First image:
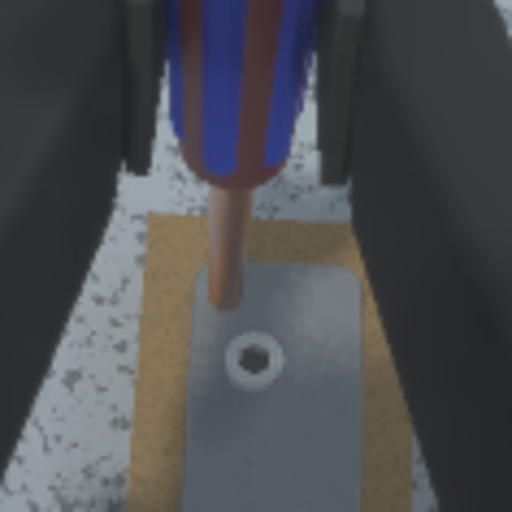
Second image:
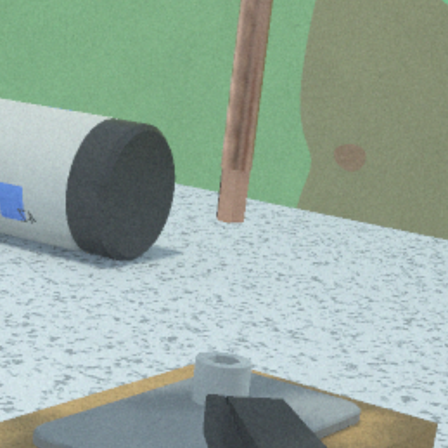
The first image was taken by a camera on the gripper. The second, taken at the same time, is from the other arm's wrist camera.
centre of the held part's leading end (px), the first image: (225, 298)
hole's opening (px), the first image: (254, 358)
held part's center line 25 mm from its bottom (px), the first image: (227, 261)
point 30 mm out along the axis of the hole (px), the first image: (260, 326)
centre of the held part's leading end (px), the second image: (229, 220)
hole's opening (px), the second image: (224, 359)
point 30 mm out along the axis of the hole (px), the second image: (243, 203)
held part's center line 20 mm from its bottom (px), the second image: (242, 114)
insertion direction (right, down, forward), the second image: [-0.09, 0.94, 0.32]
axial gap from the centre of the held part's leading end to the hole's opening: 0.0251 m
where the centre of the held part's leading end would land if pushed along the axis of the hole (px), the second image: (214, 347)
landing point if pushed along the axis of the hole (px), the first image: (223, 328)
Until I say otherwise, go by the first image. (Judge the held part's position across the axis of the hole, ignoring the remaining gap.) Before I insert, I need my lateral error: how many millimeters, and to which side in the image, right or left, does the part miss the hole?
6.0 mm, left
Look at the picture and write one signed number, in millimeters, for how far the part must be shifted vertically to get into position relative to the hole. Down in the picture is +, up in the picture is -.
+6.1 mm
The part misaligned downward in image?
No
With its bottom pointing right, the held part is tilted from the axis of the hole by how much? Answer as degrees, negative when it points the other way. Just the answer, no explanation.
0
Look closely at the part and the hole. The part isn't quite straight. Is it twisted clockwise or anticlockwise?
clockwise
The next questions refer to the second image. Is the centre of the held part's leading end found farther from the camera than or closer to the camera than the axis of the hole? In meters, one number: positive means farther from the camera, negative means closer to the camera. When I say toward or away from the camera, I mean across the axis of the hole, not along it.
0.0083
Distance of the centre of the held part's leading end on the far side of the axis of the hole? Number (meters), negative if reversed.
0.0083
